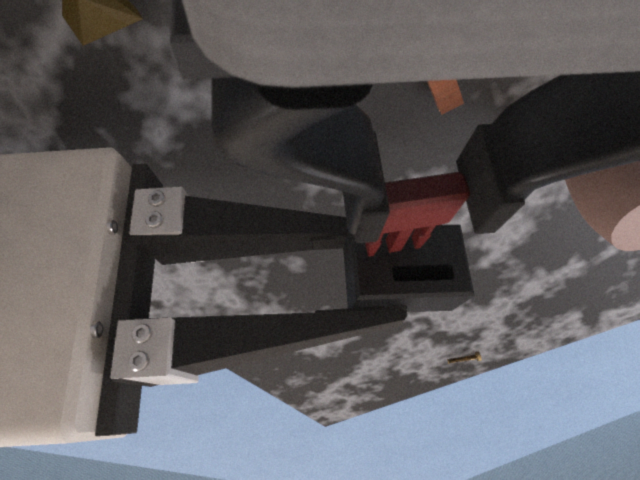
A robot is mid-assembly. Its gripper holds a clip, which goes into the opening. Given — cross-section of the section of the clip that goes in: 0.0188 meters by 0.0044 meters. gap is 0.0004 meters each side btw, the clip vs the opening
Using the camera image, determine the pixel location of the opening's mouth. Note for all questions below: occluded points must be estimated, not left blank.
(423, 272)

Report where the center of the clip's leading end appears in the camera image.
(392, 245)

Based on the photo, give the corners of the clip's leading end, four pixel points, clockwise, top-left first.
(365, 243), (417, 235), (420, 247), (368, 256)

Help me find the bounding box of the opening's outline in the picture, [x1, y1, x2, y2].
[391, 264, 455, 281]

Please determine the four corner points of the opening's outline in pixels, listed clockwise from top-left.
(391, 266), (452, 264), (455, 279), (393, 281)

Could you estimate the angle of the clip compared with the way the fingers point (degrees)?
0

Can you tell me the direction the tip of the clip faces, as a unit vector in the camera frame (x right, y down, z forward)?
[-0.04, 0.39, 0.92]

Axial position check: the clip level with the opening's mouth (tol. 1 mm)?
No

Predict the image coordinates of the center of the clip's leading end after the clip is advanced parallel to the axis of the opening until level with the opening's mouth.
(390, 249)

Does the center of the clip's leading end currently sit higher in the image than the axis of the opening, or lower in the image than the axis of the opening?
Higher

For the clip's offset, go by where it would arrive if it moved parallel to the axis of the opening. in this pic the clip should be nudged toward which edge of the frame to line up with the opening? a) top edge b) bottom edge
b

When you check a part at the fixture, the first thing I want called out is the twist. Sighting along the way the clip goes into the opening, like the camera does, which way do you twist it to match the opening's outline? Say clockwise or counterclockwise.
clockwise

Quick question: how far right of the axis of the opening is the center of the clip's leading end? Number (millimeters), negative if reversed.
-10

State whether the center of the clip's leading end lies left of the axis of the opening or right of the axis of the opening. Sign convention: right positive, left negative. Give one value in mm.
-10

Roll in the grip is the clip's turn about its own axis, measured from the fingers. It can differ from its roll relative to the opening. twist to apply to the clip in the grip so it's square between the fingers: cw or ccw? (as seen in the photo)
cw

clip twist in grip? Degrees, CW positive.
-5°

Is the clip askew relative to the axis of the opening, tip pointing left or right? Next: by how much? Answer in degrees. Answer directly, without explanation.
1 deg right
